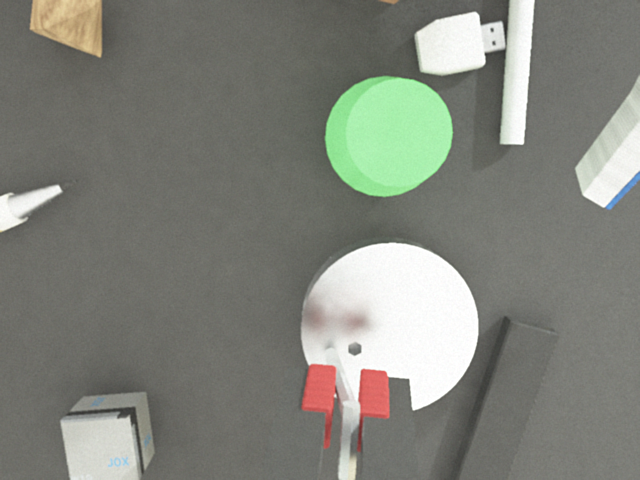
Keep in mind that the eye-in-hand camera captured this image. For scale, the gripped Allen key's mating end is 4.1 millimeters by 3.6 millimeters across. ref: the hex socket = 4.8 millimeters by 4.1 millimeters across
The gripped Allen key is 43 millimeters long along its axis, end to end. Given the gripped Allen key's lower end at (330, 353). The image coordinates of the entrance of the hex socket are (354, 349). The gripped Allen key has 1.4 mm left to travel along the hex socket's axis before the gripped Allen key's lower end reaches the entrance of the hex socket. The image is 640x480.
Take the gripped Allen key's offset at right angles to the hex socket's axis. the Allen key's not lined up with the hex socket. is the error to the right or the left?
to the left

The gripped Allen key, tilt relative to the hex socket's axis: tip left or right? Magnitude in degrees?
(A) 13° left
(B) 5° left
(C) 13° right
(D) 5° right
B

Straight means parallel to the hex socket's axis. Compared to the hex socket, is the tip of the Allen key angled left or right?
Left.

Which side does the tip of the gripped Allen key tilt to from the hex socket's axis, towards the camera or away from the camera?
Away

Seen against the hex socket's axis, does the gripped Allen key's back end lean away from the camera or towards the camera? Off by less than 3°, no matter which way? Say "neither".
neither

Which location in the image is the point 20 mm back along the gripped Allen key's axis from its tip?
(339, 378)

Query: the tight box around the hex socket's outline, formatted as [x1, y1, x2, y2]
[347, 341, 362, 356]

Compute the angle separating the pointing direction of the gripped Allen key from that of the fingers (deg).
20°

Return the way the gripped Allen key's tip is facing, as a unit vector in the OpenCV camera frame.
[-0.08, -0.10, 0.99]

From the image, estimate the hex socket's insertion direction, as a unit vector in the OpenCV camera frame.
[-0.01, -0.16, 0.99]

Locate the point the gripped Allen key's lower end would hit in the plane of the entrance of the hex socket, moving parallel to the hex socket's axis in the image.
(330, 352)
